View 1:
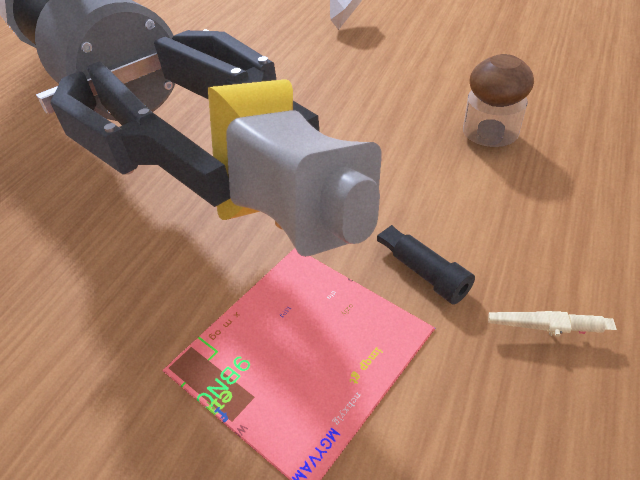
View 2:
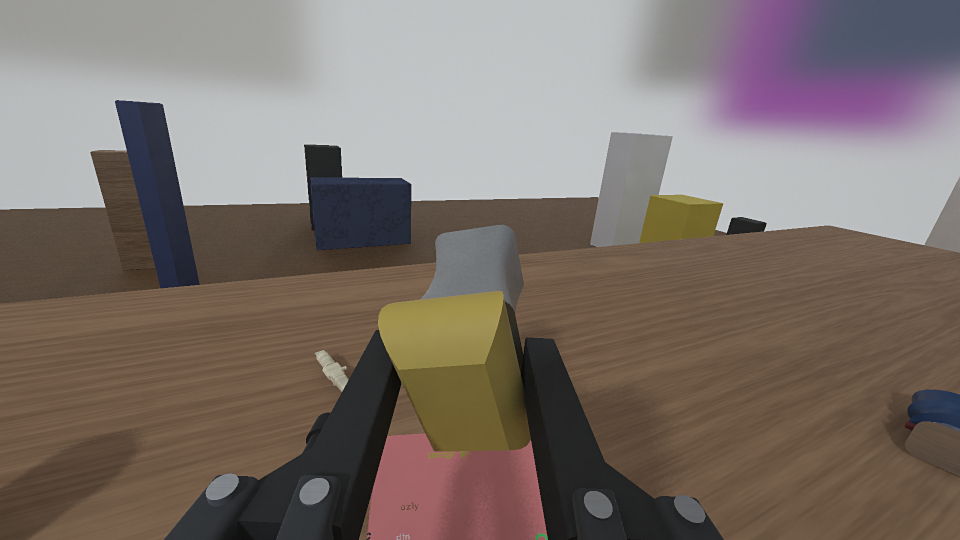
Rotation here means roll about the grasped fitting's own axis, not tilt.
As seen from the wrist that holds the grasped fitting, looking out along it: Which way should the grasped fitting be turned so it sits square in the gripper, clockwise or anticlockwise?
clockwise
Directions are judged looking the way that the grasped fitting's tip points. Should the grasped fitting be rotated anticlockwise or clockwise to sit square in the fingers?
clockwise
